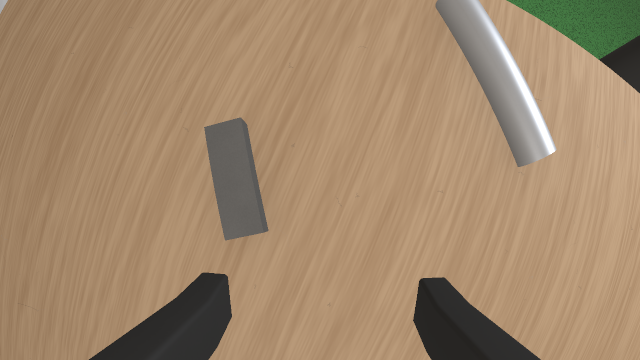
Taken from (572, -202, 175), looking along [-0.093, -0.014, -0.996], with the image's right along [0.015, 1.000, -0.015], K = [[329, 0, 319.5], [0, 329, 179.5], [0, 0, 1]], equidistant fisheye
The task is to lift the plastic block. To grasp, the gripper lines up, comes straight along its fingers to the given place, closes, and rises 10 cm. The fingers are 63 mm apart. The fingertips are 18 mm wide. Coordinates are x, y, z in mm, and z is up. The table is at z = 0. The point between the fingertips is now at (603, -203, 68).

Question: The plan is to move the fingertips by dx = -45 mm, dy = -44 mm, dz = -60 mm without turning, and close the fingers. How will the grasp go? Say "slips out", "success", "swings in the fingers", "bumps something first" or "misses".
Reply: success

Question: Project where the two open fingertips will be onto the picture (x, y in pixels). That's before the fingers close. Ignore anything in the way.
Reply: (182, 182) and (297, 185)
